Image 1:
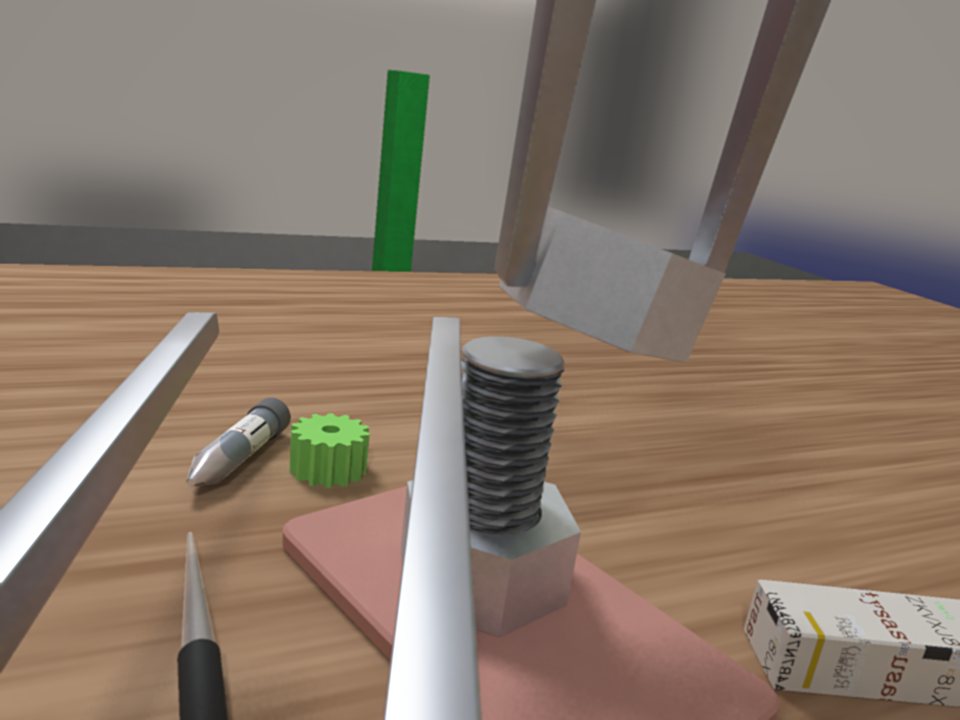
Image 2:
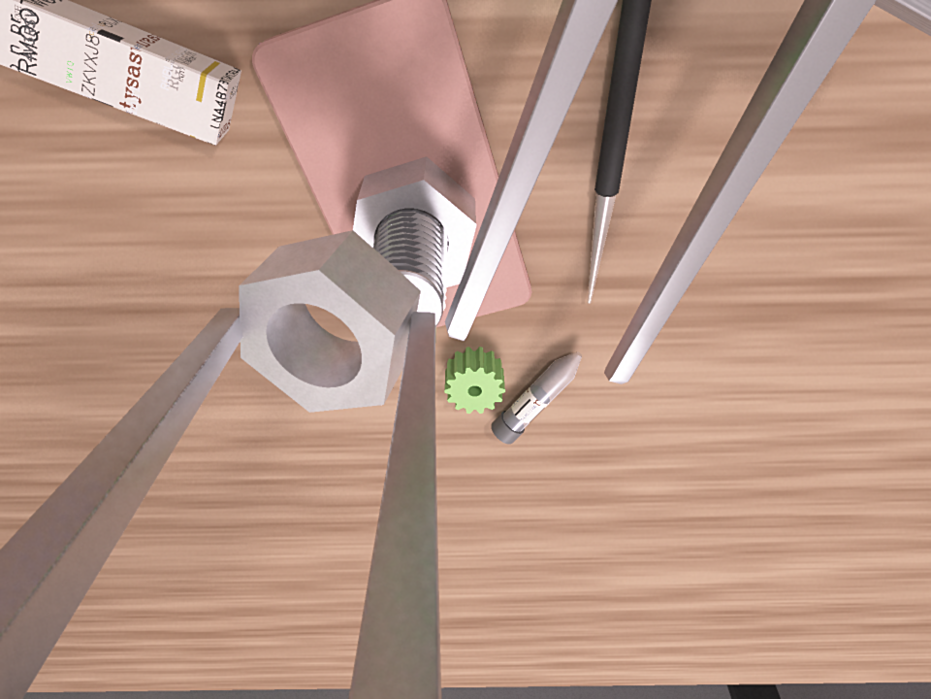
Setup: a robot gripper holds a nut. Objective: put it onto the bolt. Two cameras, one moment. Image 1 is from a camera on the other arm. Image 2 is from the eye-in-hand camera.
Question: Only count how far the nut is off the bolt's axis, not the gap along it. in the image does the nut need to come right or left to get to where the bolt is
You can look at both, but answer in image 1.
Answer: left
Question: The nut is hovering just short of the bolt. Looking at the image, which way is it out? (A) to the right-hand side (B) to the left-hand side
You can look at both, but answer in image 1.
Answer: A
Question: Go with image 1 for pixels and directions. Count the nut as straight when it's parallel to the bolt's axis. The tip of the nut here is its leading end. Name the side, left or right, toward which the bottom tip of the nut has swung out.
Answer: left
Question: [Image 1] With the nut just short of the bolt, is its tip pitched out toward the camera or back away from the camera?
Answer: Out toward the camera
